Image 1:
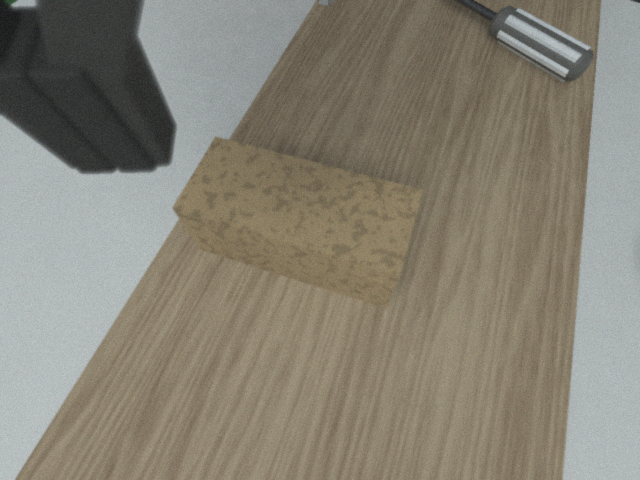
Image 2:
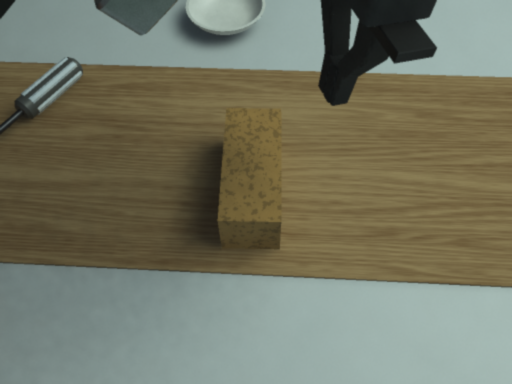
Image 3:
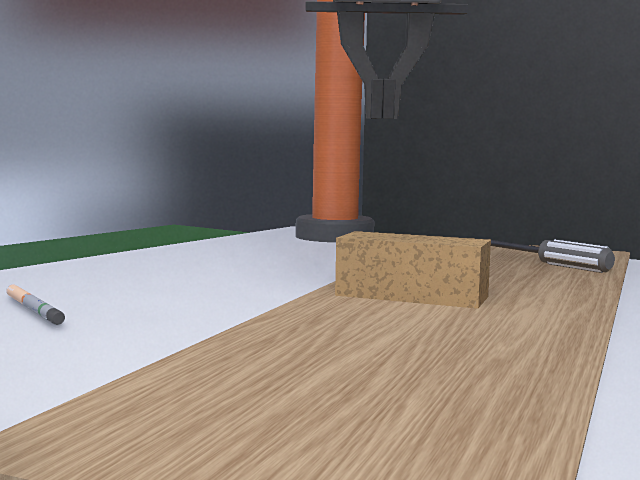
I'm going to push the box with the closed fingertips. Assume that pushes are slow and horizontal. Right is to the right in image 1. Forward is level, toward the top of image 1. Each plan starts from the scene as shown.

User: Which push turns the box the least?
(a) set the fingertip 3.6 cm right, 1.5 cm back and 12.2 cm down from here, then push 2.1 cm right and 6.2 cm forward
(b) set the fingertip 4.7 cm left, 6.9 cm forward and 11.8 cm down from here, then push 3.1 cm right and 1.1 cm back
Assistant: (b)

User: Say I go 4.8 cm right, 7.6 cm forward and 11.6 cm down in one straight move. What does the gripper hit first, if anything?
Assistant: The box

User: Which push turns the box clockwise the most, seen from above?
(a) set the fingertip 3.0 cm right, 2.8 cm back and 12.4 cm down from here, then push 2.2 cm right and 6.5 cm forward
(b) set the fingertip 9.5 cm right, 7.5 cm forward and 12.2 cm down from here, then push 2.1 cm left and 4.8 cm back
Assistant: (b)

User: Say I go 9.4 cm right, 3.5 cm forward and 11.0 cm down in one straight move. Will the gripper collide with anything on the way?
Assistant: Yes.

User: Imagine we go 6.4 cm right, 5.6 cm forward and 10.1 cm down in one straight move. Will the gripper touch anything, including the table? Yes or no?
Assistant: Yes
